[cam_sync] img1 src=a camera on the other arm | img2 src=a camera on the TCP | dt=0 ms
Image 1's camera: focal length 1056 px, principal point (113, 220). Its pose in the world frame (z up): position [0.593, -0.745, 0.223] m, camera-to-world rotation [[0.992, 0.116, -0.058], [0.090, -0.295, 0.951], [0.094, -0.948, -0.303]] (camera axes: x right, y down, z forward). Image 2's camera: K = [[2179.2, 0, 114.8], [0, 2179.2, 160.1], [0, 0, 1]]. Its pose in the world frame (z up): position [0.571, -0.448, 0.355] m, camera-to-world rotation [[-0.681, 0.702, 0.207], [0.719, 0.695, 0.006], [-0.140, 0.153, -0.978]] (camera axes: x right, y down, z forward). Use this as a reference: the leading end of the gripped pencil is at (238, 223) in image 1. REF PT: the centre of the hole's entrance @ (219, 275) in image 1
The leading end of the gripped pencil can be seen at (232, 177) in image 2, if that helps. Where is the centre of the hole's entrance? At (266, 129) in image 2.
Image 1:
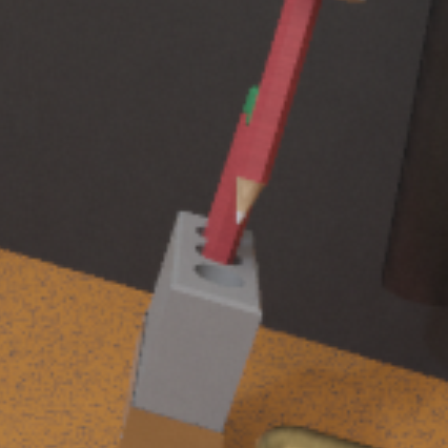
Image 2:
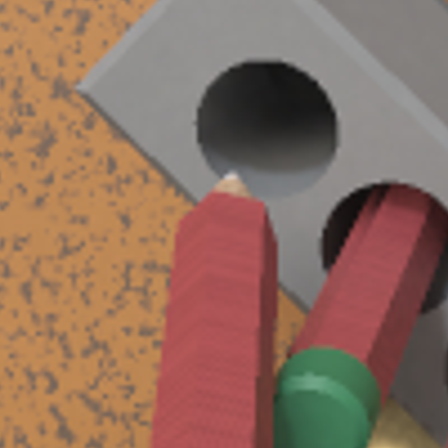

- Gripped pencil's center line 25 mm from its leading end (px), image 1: (261, 143)
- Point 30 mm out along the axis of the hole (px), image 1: (249, 185)
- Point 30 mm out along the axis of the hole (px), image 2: (208, 207)
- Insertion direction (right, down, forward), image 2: [0.26, -0.27, 0.93]
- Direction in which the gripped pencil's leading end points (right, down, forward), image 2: [0.08, -0.42, 0.90]
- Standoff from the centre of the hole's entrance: 17.8 mm
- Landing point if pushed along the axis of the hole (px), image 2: (265, 133)
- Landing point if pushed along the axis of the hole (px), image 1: (220, 275)

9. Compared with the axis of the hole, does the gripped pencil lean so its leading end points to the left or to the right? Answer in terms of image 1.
Right

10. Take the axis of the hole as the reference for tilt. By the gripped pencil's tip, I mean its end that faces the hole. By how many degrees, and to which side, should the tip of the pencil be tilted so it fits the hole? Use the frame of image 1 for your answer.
2° to the left

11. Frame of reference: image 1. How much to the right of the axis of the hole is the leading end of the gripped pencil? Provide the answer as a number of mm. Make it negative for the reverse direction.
+0.4

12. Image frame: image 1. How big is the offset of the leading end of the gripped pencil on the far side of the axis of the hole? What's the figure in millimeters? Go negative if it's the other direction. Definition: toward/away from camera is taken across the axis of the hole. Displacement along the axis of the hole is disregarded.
+0.2

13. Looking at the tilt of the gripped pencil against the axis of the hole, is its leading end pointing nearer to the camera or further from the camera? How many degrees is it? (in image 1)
13° nearer

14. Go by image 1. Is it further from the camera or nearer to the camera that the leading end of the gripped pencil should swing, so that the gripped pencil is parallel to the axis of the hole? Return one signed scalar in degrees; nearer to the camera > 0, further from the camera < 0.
-13

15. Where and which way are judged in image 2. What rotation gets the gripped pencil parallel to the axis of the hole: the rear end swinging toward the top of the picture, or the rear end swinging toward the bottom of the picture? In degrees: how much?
9° up

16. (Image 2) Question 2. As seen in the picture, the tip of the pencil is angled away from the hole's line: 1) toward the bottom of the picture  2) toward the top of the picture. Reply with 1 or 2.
2
